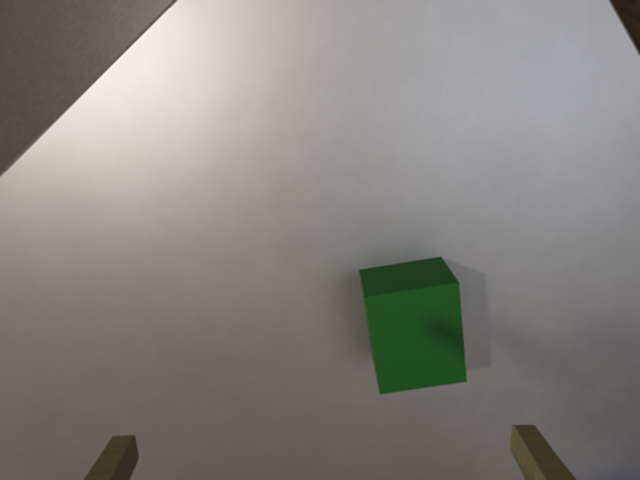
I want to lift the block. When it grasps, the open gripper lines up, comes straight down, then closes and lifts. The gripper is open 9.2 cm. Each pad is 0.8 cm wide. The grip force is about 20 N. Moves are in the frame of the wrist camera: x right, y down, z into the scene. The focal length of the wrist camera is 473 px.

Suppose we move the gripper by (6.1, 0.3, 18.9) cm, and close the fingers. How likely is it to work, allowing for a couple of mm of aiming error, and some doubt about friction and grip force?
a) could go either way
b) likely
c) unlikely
b

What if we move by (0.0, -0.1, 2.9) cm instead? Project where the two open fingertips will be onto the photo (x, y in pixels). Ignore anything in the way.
(173, 399) and (472, 391)

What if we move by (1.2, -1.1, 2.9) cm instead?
(212, 368) and (511, 361)
